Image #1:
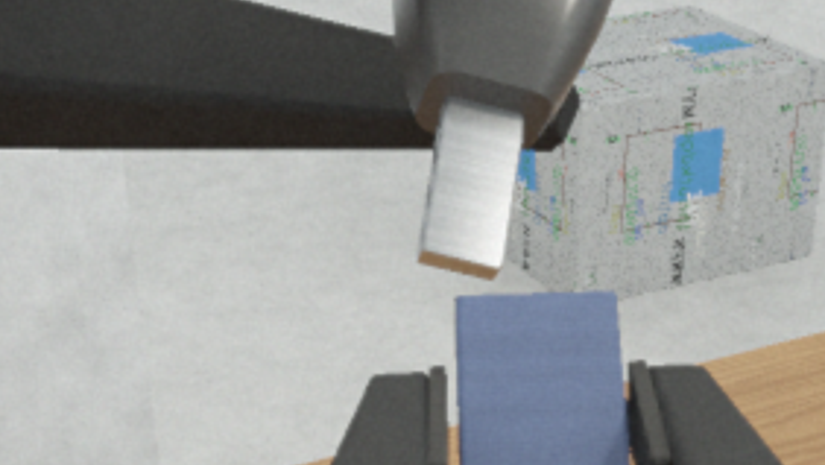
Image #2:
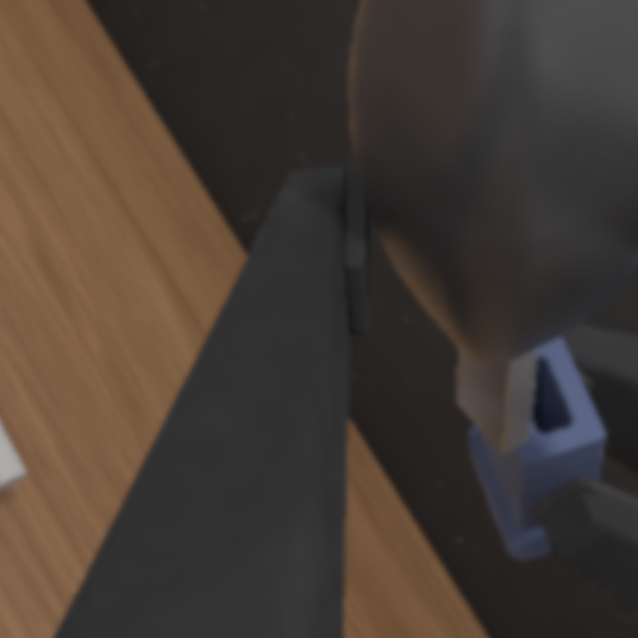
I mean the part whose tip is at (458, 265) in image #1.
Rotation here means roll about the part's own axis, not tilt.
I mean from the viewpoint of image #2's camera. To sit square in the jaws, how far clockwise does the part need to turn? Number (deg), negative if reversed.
+30.9
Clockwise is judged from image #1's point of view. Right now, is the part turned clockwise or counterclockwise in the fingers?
clockwise
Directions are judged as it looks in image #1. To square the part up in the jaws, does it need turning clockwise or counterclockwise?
counterclockwise
